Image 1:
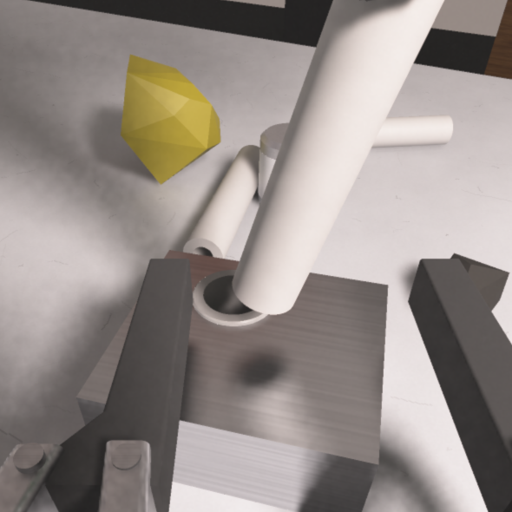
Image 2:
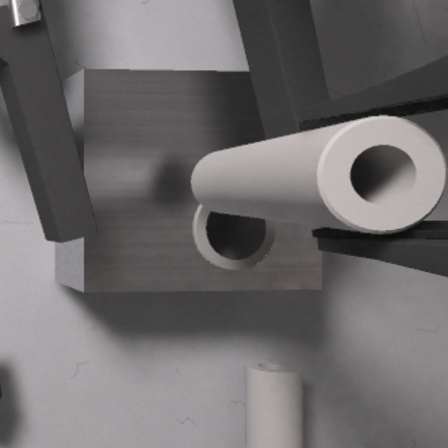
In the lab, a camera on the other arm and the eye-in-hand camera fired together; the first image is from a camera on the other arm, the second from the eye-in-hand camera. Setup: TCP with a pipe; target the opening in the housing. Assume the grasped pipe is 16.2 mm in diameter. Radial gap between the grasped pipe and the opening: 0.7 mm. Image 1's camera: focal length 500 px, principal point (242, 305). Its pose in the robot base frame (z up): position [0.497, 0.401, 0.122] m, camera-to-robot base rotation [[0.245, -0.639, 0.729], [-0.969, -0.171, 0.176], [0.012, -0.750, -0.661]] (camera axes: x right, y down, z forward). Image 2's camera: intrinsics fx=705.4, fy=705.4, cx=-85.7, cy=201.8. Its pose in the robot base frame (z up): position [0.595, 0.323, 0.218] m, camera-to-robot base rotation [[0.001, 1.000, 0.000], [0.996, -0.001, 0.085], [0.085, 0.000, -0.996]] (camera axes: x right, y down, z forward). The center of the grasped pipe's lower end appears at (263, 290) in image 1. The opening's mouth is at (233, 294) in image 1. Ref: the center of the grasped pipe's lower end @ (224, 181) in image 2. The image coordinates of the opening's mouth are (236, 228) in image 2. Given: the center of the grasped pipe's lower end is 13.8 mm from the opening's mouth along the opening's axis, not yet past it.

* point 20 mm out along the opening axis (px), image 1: (233, 235)
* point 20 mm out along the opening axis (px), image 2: (279, 231)
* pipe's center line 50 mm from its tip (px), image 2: (290, 178)
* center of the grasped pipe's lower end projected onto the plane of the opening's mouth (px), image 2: (198, 183)
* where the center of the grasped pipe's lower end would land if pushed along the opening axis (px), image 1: (261, 330)
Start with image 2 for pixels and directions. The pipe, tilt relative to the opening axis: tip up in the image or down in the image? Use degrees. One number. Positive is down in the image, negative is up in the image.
-1
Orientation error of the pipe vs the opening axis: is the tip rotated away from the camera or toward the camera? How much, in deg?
away, 15°
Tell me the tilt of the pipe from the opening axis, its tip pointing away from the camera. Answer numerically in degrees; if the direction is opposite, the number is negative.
15
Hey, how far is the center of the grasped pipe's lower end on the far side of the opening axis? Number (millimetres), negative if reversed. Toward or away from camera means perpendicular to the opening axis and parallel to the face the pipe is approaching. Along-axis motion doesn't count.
-11
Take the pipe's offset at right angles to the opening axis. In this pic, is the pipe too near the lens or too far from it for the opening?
Too near
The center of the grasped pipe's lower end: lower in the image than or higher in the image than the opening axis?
higher
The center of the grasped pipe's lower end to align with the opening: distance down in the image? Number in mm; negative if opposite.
12
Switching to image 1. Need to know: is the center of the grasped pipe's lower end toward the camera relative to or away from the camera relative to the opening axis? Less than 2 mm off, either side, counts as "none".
toward
